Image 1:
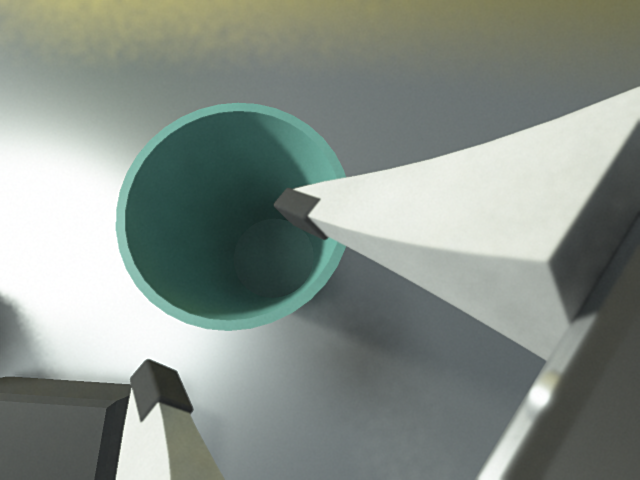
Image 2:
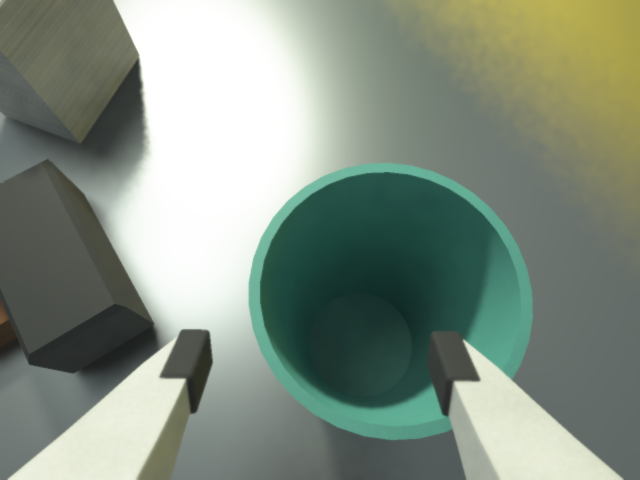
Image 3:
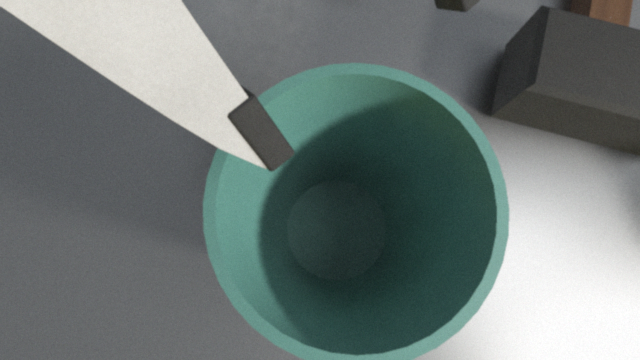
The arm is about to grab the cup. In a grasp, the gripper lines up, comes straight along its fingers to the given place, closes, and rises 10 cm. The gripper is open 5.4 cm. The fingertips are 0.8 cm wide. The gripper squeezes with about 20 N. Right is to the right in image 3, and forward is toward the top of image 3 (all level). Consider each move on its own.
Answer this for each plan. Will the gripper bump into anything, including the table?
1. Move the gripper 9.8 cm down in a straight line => Yes
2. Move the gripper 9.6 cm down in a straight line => Yes
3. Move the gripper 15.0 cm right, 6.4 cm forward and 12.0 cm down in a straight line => Yes
